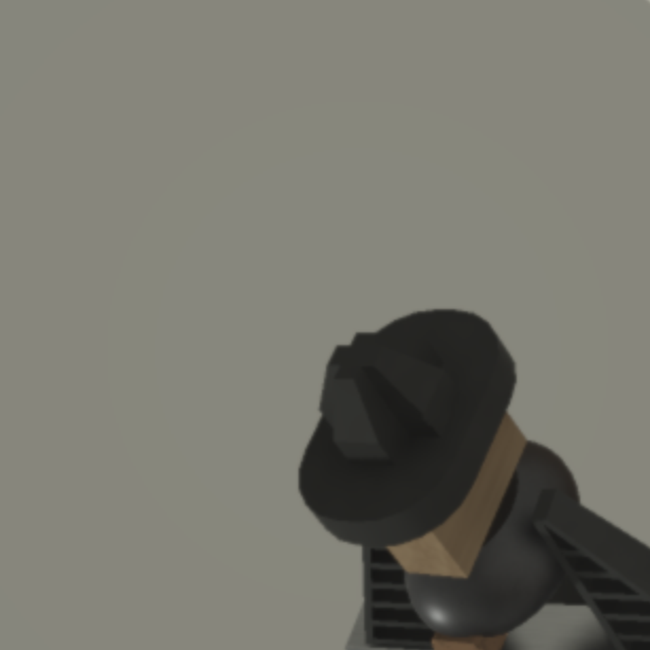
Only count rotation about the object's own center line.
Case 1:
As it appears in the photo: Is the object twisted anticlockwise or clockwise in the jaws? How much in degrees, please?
Clockwise, 3 degrees
